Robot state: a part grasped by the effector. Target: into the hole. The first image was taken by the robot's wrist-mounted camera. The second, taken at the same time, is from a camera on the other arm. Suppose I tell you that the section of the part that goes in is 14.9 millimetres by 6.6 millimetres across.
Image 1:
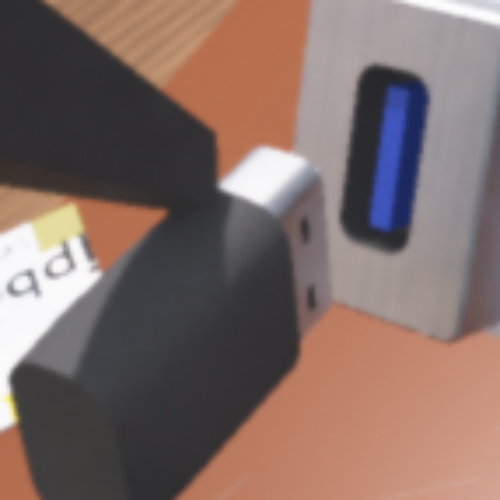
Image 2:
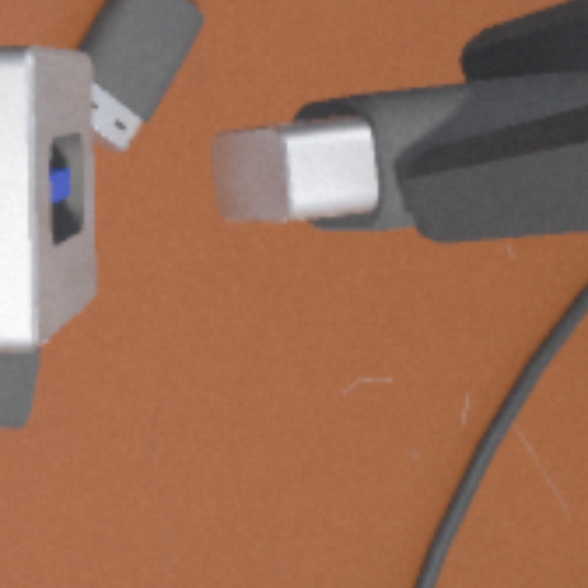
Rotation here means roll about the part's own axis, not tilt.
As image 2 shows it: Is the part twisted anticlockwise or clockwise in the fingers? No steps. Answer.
Anticlockwise
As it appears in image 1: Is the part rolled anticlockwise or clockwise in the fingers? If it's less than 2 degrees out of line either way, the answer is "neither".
Clockwise
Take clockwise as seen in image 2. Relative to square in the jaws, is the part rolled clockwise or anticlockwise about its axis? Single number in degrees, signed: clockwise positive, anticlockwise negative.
-23.6
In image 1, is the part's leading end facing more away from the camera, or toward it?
Away
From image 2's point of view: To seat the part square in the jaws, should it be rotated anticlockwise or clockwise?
Clockwise
